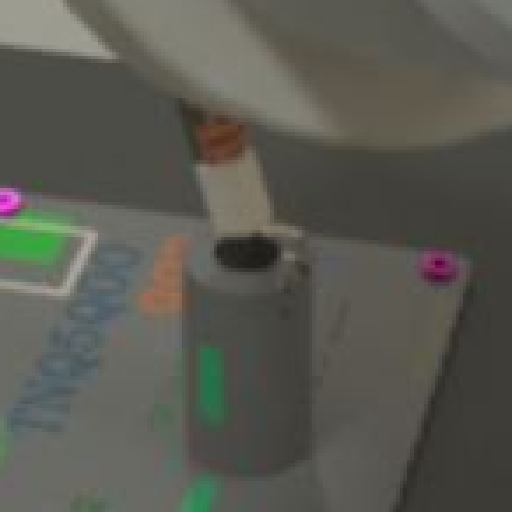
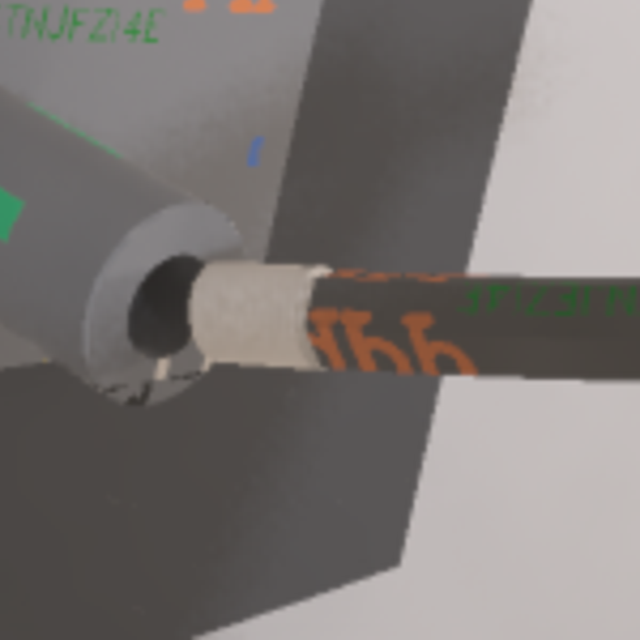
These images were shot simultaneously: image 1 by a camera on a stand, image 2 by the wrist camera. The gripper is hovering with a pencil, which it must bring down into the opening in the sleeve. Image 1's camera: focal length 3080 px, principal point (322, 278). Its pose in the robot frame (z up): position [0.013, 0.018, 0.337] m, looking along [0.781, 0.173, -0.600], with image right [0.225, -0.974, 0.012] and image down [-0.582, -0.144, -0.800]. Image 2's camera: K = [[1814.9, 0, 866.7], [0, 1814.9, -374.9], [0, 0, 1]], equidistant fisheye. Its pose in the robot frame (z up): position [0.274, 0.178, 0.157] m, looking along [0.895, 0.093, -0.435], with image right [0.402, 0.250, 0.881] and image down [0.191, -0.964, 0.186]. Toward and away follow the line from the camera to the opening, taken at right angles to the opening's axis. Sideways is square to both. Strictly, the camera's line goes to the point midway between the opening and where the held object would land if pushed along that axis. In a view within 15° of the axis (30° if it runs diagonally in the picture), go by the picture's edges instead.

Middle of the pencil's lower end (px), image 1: (245, 228)
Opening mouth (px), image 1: (247, 252)
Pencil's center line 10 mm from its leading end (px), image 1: (228, 171)
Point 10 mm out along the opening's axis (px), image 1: (247, 201)
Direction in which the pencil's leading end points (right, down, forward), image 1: [0.27, 0.90, 0.36]
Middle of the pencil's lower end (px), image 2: (209, 310)
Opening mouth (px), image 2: (170, 307)
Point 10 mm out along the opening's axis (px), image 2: (244, 351)
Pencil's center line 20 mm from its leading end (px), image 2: (396, 322)
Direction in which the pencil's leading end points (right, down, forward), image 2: [-0.97, 0.11, 0.21]
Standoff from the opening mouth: 3.2 mm
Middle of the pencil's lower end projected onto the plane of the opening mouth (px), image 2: (186, 297)
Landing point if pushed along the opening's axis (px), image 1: (245, 244)
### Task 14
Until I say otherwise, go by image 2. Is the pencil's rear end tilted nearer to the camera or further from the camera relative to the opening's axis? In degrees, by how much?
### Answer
1° further
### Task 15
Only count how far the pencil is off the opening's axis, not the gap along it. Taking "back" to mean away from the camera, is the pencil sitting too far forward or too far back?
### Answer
too far back
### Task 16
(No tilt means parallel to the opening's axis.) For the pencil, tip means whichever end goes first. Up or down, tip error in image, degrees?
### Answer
Down 22°
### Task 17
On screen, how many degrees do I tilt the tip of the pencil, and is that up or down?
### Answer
22°, up
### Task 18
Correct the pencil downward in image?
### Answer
Yes
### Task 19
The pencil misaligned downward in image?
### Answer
No
